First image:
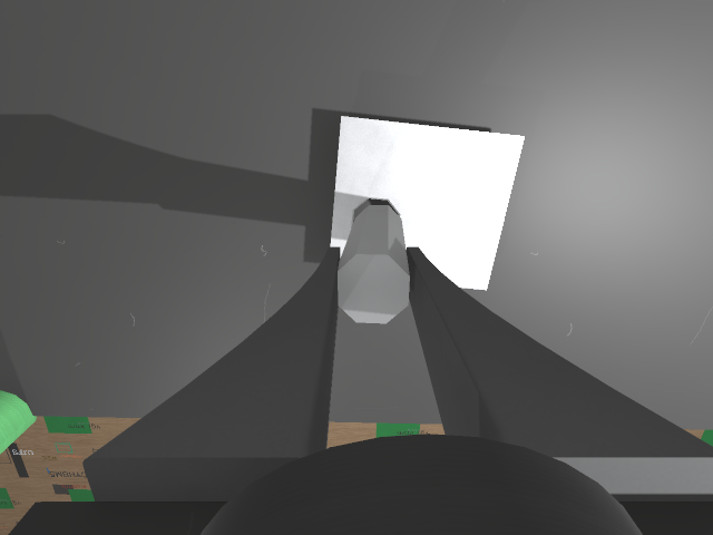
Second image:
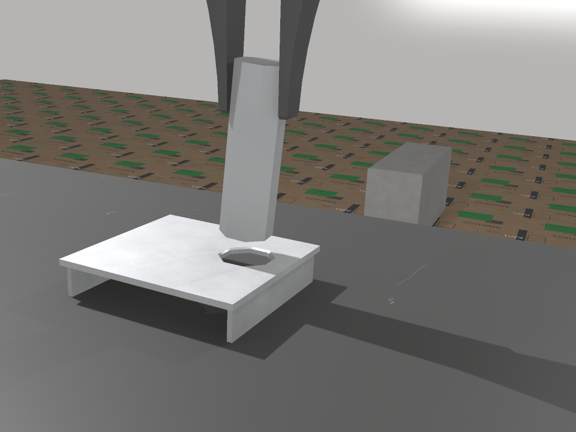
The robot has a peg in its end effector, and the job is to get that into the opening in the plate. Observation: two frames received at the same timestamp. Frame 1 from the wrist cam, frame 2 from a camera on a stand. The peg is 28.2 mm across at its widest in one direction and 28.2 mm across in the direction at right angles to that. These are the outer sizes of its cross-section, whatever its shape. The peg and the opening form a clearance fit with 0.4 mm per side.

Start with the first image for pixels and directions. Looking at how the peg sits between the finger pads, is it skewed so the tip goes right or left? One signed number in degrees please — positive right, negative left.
5

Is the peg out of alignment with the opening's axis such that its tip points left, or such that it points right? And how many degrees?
right, 5 degrees

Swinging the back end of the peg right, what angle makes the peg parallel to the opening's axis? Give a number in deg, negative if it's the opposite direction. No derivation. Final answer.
5

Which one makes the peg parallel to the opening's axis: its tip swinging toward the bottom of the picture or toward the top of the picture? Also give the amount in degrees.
up, 1 degree

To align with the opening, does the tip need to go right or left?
left
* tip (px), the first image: (378, 227)
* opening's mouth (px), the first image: (375, 221)
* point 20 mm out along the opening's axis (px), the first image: (377, 229)
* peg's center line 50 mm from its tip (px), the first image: (375, 252)
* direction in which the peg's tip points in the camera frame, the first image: [0.08, -0.33, 0.94]
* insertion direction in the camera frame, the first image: [0.00, -0.35, 0.94]
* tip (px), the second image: (245, 232)
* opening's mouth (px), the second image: (246, 256)
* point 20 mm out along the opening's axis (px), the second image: (247, 222)
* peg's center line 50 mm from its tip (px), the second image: (254, 147)
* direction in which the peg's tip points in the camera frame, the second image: [-0.11, 0.94, 0.33]
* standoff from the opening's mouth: 14 mm
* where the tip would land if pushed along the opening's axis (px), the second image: (245, 255)
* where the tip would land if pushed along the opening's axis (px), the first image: (377, 221)

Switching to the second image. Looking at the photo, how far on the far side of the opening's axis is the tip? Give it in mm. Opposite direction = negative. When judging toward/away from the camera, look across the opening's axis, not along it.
1

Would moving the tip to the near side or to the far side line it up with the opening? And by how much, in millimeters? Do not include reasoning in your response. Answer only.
near side, 1 mm
